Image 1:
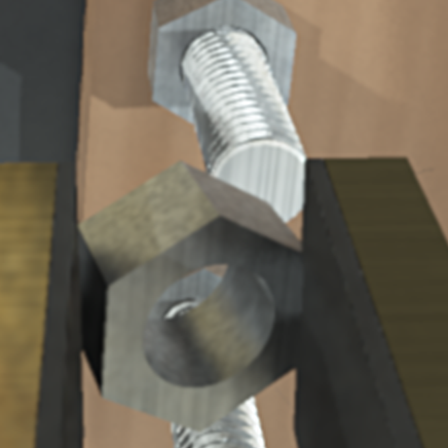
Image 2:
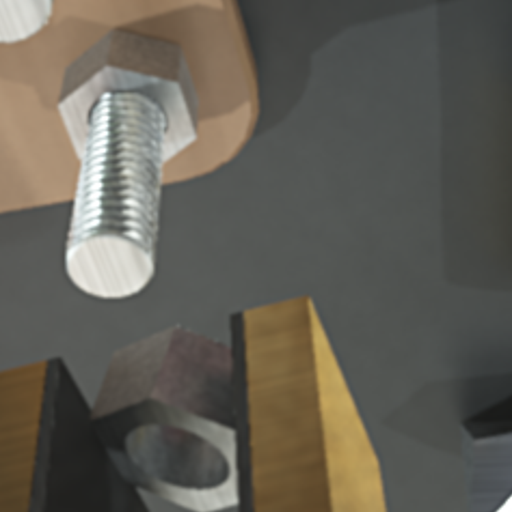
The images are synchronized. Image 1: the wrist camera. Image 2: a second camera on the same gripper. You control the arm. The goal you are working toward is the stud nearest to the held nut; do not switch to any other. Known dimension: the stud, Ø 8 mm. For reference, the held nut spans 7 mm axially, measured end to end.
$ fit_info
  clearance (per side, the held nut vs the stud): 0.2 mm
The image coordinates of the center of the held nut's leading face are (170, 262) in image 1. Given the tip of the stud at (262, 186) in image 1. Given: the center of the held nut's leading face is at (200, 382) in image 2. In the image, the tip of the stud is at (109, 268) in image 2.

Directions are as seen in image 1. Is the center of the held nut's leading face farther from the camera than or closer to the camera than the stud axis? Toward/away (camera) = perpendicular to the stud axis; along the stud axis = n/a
Closer

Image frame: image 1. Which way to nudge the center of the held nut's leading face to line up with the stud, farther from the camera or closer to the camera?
Farther

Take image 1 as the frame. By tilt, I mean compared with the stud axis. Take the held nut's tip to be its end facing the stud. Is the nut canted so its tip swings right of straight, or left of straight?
Left

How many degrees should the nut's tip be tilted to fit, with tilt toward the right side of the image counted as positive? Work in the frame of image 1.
14.4°

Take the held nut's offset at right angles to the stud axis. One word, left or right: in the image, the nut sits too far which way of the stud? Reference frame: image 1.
left
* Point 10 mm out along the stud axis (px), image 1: (287, 267)
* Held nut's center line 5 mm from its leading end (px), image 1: (198, 308)
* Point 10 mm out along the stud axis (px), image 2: (97, 357)
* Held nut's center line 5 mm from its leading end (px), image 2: (184, 437)
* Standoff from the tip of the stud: 12.5 mm
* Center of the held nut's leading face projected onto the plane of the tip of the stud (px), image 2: (205, 268)
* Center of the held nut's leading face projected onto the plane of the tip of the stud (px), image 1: (154, 161)

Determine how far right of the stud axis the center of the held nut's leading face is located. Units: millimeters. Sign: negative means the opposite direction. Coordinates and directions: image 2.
+8.5

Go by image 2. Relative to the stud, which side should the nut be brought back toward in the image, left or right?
Left
